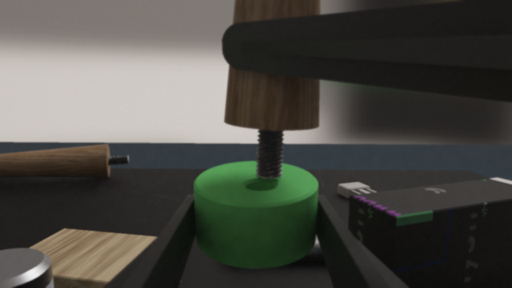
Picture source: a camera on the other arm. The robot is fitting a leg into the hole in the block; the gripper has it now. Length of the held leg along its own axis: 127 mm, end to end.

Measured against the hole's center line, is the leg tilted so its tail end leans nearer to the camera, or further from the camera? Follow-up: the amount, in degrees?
Further, 4 deg
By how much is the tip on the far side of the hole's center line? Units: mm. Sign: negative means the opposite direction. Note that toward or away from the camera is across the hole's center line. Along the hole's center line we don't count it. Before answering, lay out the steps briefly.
Tip at (268, 175), hole at (260, 184)
Gap along the axis ≈ 1.2 mm
Pushed straight in, it lands at (268, 179)
Its miss has a component of 5.2 px further from the camera
Scale that way ≈ 0.98 px/mm
Offset = 5.2 / 0.98 = 5.3 mm
Answer: 5.3
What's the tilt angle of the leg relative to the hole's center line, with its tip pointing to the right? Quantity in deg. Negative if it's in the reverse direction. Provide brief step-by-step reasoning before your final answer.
Tip at (268, 175)
50 mm back along its center line: (275, 35)
If it were straight, that would be at (269, 34)
The difference has a component of 6.0 px to the right
At about 2.96 px/mm, that's 6.0 / 2.96 = 2.0 mm
Its tail end leans asin(2.0 / 50) = 2° that way, so its tip points to the left
Answer: -2
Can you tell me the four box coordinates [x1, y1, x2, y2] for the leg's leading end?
[255, 172, 281, 179]
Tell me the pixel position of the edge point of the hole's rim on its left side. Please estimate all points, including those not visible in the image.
(245, 184)
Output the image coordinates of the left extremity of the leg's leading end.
(255, 175)
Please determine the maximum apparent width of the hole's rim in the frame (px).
29 px
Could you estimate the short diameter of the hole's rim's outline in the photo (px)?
11 px
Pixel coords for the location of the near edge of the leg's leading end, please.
(268, 179)
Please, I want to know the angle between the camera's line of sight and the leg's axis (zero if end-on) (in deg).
74 deg
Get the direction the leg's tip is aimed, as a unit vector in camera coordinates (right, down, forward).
[-0.04, 0.98, 0.19]
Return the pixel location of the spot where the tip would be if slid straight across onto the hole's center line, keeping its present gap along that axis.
(260, 181)
